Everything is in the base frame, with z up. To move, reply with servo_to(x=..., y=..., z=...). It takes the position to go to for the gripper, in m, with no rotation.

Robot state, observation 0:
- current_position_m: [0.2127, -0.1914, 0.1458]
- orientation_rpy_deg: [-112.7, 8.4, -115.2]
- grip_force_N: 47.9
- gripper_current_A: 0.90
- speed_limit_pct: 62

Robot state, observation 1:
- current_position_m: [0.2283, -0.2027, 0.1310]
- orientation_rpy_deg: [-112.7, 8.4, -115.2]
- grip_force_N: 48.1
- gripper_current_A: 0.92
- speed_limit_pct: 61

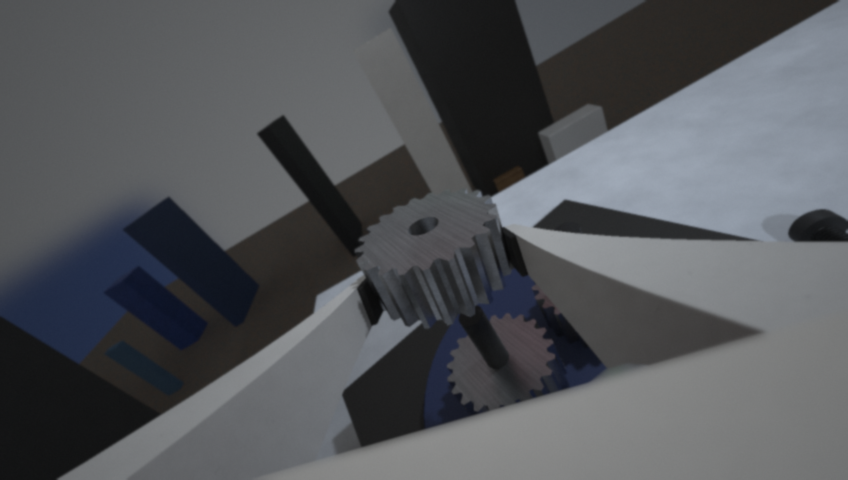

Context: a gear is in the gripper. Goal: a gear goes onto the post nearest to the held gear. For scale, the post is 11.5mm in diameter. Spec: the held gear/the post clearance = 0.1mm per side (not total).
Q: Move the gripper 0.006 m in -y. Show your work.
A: Now at [0.2283, -0.2027, 0.1310]
Move by [0.0000, -0.0060, 0.0000]
x: 0.2283 + 0.0000 = 0.2283
y: -0.2027 - 0.0060 = -0.2087
z: 0.1310 + 0.0000 = 0.1310
=> servo_to(x=0.2283, y=-0.2087, z=0.1310)
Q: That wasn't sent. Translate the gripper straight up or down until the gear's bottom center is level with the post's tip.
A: servo_to(x=0.2283, y=-0.2027, z=0.1047)
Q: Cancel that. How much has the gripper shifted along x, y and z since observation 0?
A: [0.0156, -0.0113, -0.0148]
